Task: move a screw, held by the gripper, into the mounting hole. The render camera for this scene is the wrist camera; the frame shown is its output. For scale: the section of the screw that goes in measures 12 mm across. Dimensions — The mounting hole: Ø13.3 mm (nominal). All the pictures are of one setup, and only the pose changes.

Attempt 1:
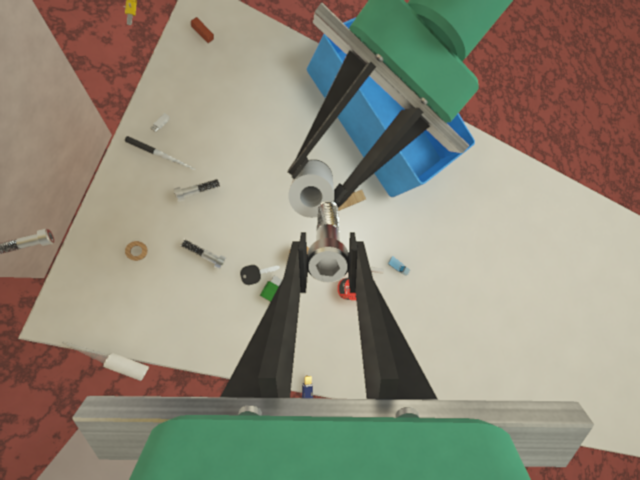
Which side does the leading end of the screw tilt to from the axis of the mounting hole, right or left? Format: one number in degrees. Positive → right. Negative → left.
0

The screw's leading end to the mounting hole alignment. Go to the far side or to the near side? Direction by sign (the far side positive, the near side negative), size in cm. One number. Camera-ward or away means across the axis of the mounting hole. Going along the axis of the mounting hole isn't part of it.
-0.53

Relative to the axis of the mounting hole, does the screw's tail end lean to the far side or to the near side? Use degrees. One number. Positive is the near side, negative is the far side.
-4

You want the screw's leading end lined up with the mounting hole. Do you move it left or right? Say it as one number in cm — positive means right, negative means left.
-1.01
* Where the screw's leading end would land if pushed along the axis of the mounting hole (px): x=327, y=206
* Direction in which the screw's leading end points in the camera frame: [0.02, -0.49, 0.87]

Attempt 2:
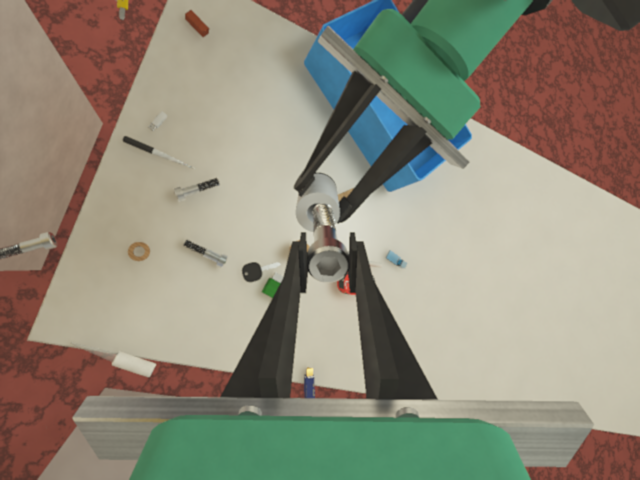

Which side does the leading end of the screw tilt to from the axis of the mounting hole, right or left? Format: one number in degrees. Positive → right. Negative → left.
-2

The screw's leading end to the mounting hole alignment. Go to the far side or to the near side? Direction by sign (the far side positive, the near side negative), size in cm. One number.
+0.40

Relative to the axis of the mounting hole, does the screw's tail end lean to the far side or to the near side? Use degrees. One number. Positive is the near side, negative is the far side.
+1

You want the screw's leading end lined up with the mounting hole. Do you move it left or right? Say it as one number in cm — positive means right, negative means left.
-0.31
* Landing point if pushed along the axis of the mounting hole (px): x=322, y=207
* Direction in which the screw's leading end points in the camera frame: [-0.03, -0.46, 0.89]

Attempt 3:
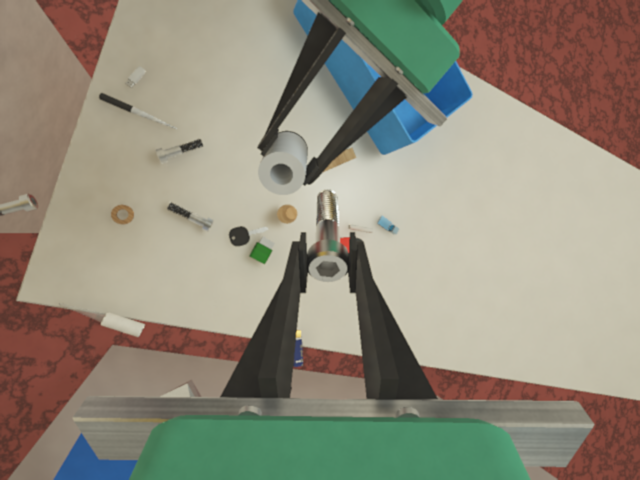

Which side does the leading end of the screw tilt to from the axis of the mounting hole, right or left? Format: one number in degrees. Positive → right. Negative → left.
-1

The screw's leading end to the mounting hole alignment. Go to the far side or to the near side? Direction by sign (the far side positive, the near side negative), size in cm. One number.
-0.63

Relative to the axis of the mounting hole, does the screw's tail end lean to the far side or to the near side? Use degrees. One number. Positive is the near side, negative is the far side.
-4

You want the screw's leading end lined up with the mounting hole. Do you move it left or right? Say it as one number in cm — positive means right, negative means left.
-2.74
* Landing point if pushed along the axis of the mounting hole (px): x=327, y=190
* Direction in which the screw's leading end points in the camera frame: [0.01, -0.62, 0.79]
